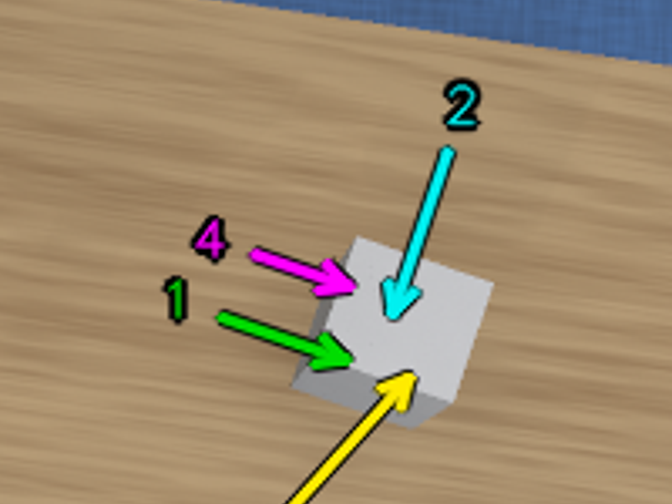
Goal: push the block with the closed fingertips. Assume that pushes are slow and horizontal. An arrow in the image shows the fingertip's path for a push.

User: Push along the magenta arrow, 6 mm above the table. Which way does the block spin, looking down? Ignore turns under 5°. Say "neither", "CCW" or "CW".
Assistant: CW

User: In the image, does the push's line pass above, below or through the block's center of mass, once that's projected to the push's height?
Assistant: Above it

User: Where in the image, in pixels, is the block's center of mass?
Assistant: (385, 338)

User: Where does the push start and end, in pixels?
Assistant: From (255, 254) to (348, 286)
